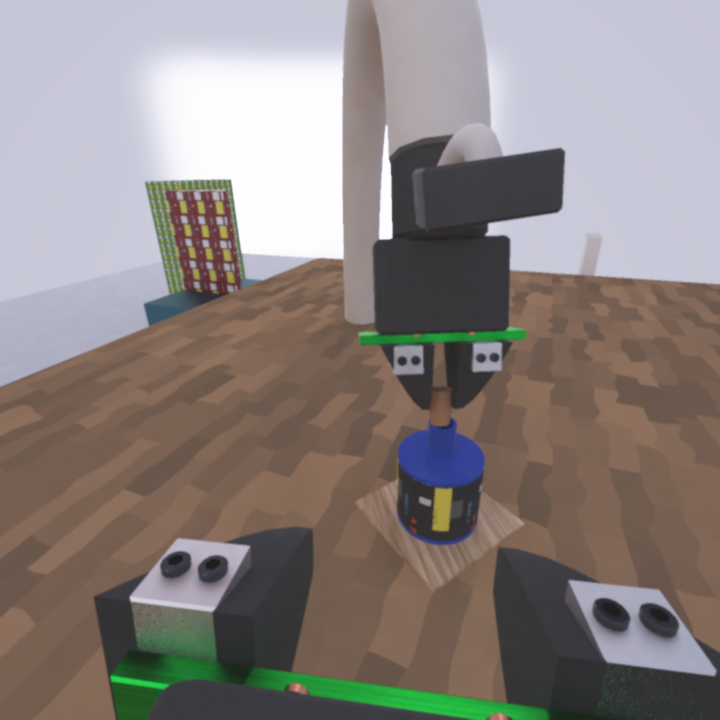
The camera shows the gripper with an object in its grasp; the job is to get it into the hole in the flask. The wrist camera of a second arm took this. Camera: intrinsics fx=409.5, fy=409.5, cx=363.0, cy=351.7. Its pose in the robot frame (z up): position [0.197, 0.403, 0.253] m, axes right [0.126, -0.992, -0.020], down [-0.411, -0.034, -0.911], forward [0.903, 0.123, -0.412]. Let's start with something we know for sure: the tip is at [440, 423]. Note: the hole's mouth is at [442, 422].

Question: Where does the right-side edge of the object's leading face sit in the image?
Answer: [449, 423]

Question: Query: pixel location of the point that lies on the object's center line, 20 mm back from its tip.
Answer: [439, 394]

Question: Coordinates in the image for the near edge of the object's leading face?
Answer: [439, 426]

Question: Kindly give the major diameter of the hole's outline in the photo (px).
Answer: 22 px

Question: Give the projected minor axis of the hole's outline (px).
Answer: 12 px

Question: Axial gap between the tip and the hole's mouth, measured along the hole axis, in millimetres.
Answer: 10 mm

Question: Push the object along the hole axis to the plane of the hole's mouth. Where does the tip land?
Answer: [439, 435]

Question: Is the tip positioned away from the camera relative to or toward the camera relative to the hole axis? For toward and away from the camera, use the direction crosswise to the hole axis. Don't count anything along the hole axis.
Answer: Toward

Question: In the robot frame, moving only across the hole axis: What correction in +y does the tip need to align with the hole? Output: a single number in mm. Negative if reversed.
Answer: -3

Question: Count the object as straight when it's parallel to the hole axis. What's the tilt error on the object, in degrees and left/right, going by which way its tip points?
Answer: 5.1° right

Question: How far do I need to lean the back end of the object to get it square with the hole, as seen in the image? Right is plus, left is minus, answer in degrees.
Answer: 5.1°

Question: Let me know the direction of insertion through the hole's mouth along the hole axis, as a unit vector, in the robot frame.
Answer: [0.00, 0.00, -1.00]

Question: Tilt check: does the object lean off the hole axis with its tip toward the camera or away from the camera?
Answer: Toward

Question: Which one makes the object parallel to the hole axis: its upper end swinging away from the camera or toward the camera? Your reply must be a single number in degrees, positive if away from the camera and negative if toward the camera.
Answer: -15.7

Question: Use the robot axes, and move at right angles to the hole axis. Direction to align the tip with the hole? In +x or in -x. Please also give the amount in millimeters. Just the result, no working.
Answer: +x, 15 mm

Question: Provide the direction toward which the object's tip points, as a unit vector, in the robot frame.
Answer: [-0.28, -0.07, -0.96]

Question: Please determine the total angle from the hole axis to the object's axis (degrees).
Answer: 16.5°
